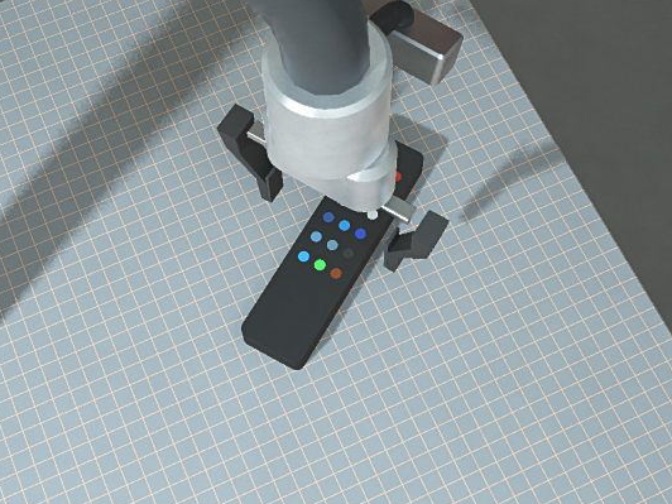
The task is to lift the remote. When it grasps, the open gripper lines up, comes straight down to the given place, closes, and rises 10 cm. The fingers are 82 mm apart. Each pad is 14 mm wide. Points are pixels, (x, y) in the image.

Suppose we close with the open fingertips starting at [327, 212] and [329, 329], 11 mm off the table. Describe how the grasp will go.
A finger hits the remote on the way in.
